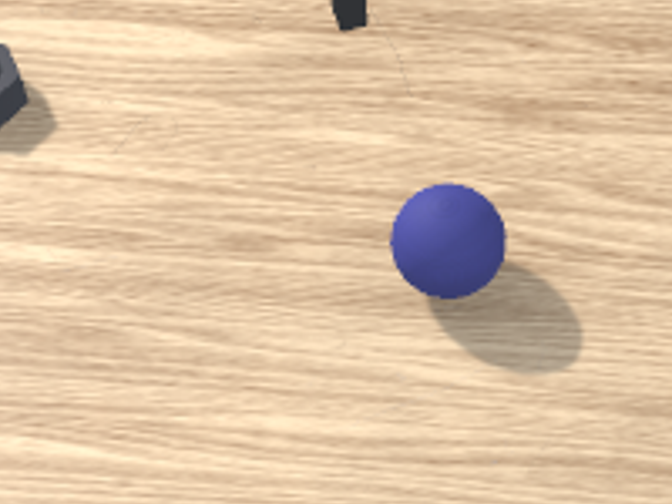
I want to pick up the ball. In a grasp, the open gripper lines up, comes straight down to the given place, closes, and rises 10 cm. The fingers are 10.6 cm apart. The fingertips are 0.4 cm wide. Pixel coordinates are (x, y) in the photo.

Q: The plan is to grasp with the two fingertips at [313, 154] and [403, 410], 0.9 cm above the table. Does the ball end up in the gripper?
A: No
